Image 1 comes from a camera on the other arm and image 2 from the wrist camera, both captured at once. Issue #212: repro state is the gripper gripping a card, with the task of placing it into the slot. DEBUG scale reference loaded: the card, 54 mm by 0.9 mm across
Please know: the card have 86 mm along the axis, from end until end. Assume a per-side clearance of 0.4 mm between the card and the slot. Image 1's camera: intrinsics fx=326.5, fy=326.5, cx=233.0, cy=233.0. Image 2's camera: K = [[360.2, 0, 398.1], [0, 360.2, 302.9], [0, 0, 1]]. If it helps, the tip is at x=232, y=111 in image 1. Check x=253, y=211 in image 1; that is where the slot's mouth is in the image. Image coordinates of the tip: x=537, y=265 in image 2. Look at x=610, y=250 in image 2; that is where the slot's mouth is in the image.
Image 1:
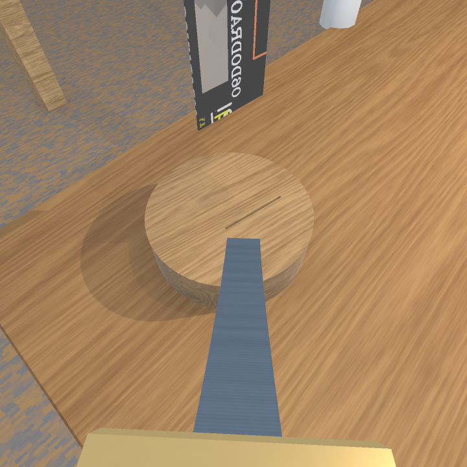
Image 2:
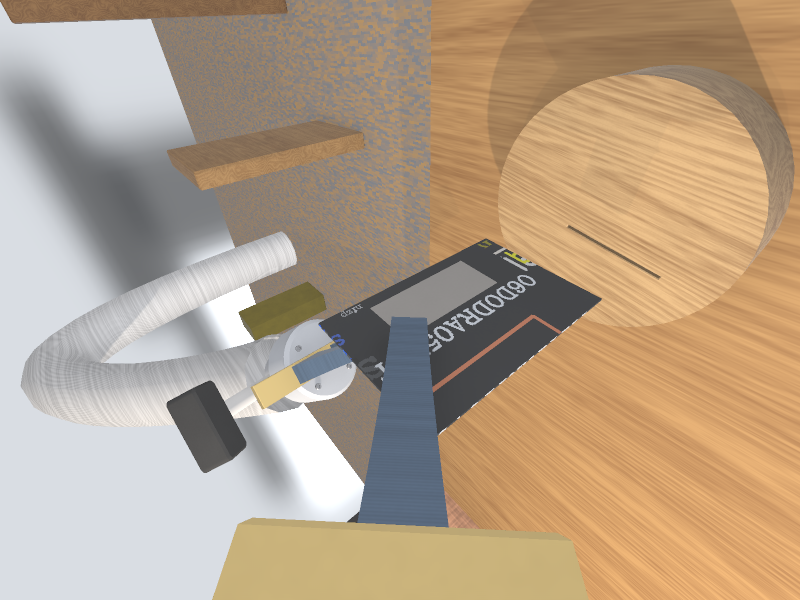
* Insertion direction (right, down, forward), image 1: [0.00, 0.57, 0.82]
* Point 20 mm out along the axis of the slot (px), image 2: x=591, y=263
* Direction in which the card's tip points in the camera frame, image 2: [0.77, -0.42, 0.48]
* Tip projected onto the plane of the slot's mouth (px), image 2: x=627, y=209
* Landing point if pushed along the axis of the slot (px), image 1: x=232, y=194
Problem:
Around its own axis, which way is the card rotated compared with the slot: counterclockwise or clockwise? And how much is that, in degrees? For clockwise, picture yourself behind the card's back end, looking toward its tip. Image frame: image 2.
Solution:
7 degrees counterclockwise
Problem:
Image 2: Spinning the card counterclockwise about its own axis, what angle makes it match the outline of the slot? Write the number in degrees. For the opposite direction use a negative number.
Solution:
-7
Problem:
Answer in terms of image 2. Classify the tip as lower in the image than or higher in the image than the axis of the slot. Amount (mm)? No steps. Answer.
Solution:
24 mm higher
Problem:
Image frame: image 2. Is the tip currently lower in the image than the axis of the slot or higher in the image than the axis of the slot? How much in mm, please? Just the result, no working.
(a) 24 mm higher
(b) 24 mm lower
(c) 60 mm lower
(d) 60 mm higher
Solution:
a
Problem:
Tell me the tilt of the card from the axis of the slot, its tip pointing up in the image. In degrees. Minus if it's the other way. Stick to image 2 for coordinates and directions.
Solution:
0
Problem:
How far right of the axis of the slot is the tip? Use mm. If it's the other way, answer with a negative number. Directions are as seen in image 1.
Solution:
-18
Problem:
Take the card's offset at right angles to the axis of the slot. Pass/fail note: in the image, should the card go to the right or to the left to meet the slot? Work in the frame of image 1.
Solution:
To the right
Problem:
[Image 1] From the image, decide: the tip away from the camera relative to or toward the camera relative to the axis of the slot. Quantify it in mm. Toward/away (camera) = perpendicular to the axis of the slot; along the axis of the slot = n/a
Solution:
17 mm away
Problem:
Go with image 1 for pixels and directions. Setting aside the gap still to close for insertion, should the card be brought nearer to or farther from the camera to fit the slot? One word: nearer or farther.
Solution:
nearer
